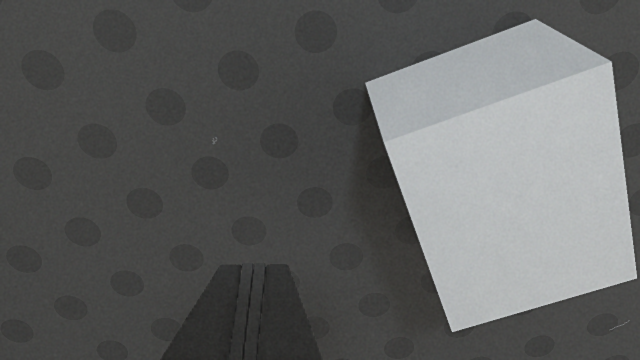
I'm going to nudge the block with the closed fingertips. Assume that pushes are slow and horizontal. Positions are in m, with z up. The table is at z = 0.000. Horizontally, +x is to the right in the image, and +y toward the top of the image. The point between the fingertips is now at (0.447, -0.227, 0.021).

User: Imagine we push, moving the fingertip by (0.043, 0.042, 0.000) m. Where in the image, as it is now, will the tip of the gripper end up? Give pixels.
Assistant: (504, 66)

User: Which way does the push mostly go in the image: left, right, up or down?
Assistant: right

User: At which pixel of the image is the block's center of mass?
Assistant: (493, 175)

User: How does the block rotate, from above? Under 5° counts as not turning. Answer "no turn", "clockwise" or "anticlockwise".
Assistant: clockwise

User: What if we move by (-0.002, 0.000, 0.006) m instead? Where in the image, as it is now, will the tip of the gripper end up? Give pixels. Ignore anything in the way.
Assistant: (241, 293)
